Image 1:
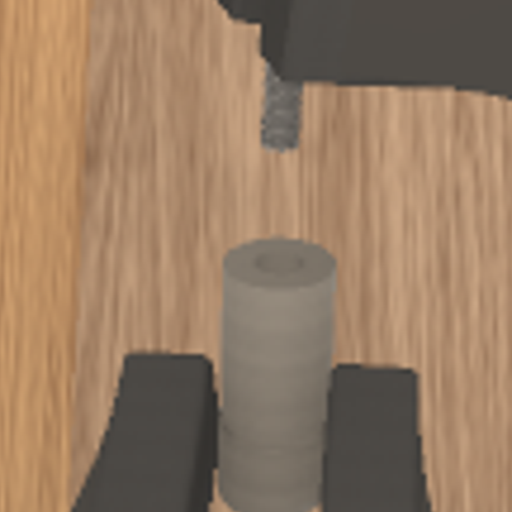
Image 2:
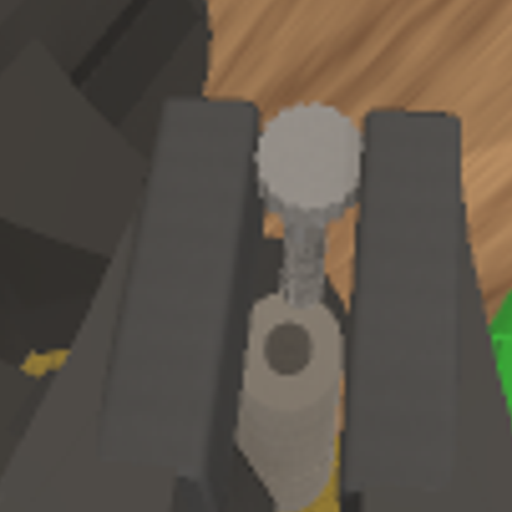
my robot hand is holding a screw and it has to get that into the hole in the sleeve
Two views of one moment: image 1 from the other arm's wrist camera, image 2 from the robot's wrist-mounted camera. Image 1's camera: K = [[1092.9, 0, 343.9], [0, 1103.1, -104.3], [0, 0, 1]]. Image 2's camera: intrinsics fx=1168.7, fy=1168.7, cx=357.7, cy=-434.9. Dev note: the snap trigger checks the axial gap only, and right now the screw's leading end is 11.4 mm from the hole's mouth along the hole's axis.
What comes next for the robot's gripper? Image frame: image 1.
Move the screw 1.0 mm toward the viewer. Then guide it straight in.
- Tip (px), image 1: [279, 145]
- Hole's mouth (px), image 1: [279, 262]
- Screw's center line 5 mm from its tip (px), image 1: [282, 95]
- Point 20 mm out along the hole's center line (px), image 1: [286, 62]
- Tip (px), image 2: [302, 289]
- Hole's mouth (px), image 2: [288, 348]
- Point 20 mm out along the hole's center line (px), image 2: [293, 239]
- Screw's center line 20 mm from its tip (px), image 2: [309, 175]
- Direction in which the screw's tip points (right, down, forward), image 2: [-0.06, 0.84, 0.55]
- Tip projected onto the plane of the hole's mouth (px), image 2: [299, 349]
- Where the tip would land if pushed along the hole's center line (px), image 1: [276, 257]
